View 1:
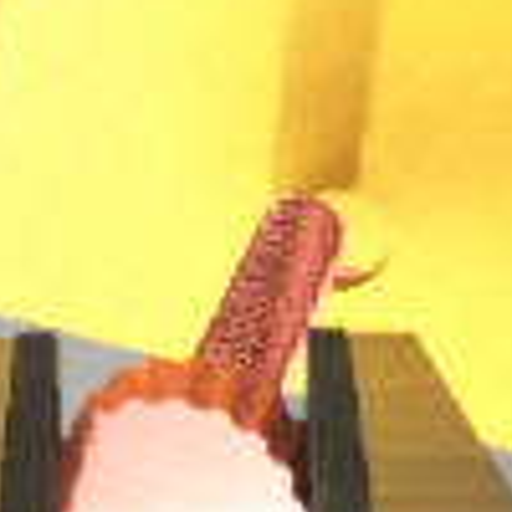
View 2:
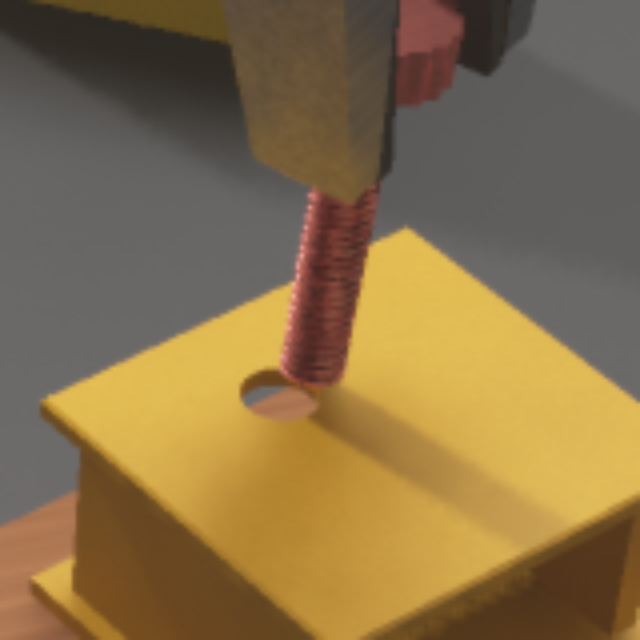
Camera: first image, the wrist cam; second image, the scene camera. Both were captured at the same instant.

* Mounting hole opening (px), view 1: (337, 241)
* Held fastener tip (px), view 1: (302, 232)
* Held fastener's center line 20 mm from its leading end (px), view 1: (236, 377)
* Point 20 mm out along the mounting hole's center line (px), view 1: (317, 387)
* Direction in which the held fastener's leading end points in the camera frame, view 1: [0.19, -0.50, 0.85]
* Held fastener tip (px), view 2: (311, 370)
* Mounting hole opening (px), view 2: (280, 394)
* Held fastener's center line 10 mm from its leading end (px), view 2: (329, 274)
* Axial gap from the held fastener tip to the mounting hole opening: 2 mm
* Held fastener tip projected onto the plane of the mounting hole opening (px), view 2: (309, 389)
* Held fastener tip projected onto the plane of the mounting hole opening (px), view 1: (305, 218)
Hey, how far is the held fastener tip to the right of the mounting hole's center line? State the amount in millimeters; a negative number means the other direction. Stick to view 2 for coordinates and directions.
3
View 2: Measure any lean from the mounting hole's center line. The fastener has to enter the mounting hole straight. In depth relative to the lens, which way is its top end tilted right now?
Away from the lens
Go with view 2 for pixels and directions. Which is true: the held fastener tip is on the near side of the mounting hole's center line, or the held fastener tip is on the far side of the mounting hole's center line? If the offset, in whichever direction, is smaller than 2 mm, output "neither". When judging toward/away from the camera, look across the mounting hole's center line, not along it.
neither
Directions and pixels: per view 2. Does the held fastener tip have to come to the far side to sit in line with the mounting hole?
No
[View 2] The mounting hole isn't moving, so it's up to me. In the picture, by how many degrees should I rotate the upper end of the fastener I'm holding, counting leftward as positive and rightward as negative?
3.6°
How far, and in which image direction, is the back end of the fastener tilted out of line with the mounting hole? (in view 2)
3.6° to the right
